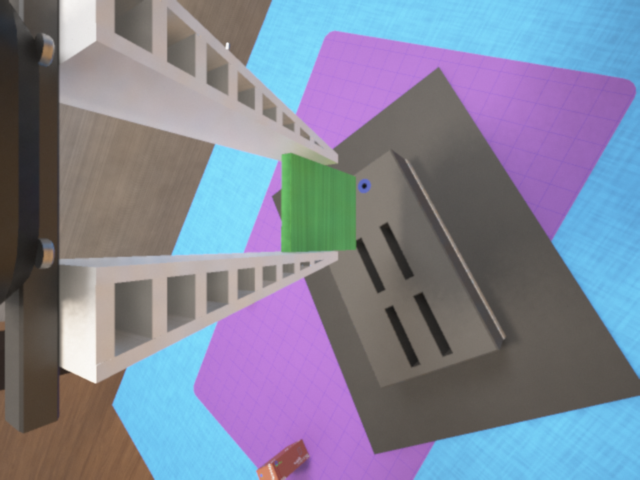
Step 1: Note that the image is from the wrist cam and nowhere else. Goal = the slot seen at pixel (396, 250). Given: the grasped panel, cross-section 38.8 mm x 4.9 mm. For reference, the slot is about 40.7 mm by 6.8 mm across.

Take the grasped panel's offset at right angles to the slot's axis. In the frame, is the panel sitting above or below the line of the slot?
Above
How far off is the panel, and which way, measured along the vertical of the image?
18.3 mm toward the top
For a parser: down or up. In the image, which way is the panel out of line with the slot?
up
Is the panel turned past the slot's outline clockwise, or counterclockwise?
clockwise
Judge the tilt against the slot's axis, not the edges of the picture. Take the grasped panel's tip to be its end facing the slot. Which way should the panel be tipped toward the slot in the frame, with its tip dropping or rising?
dropping
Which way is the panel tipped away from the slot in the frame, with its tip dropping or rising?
rising
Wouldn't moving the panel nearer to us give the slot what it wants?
Yes
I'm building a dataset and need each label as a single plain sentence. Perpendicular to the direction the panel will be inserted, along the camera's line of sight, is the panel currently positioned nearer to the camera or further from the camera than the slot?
It is positioned further from the camera.
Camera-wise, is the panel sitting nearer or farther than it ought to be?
farther
